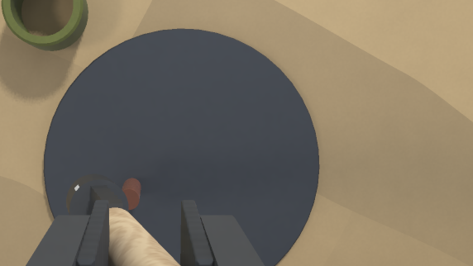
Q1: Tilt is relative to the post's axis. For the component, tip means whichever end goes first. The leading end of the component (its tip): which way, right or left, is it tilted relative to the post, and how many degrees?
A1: Left, 12°
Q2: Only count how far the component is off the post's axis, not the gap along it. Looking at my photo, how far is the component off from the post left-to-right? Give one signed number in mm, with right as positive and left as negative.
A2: -8.9 mm
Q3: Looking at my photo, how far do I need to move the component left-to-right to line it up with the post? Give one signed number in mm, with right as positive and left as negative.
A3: +8.9 mm
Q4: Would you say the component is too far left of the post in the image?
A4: Yes
